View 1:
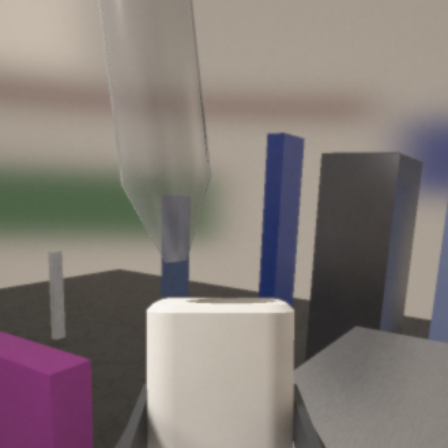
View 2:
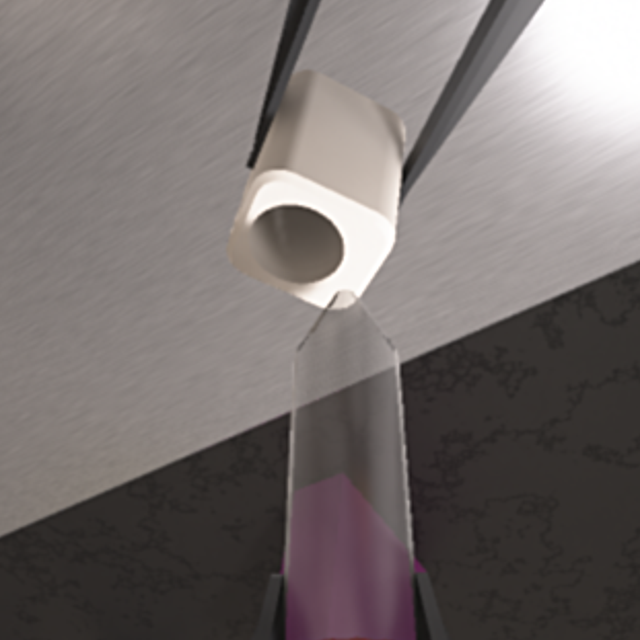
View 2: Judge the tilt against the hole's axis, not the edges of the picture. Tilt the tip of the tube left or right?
Right
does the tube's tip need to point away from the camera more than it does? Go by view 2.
no
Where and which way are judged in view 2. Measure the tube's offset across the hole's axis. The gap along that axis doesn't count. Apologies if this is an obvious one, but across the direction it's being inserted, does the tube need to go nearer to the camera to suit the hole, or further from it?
nearer
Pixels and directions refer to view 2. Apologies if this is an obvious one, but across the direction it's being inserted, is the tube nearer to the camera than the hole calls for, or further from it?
further
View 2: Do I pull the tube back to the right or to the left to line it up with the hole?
left
